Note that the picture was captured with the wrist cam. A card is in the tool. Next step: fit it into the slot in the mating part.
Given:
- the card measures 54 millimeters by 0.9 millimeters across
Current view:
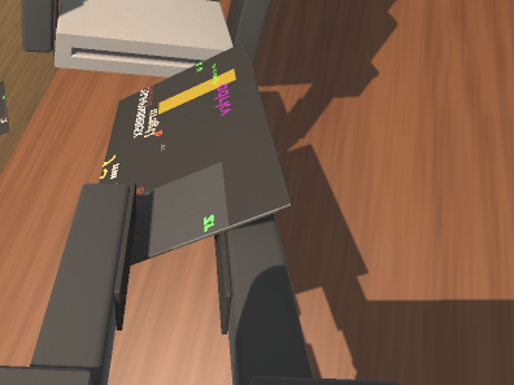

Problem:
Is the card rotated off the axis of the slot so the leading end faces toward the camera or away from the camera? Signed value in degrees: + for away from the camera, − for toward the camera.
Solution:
16
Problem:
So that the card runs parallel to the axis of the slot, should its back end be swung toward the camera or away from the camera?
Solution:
Away
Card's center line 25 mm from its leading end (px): [179, 106]
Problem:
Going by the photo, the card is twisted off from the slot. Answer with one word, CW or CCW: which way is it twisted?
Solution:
CCW
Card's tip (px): [180, 72]
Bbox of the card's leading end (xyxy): [122, 43, 242, 100]
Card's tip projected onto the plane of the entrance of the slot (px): [177, 58]
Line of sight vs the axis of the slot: 40°
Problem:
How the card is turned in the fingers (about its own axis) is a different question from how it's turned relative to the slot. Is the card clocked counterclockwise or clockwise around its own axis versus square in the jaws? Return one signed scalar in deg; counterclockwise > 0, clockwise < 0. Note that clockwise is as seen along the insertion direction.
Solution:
29
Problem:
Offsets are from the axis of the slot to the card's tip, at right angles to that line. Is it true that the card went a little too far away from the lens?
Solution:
Yes
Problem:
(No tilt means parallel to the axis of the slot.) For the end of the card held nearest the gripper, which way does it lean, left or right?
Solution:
left
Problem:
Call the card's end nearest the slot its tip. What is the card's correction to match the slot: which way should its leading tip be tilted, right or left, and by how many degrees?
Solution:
Left, 6 degrees
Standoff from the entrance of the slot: 0.85 cm
